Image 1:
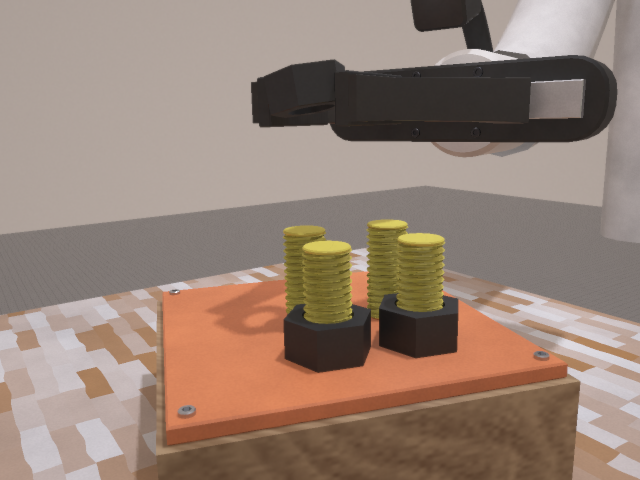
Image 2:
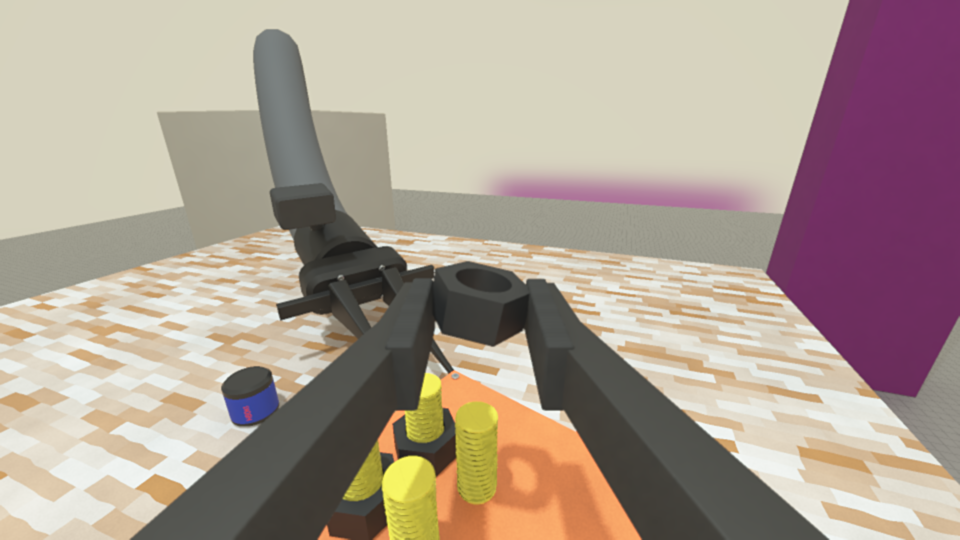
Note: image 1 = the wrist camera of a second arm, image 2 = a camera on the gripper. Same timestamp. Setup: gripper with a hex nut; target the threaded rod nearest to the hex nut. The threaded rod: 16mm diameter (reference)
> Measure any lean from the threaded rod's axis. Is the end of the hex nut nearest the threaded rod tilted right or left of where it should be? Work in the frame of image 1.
right

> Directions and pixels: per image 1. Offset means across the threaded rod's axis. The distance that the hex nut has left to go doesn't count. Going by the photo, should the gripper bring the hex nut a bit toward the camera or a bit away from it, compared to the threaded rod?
A bit toward the camera, 5 mm.

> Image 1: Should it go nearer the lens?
Yes

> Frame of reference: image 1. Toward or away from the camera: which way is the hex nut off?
Away from the camera

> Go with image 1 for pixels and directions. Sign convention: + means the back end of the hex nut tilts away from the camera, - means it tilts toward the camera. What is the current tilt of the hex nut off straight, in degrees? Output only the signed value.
+6

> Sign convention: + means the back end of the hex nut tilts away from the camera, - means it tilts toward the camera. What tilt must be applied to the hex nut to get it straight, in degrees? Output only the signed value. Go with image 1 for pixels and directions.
-6

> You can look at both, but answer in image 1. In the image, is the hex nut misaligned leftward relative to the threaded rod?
No
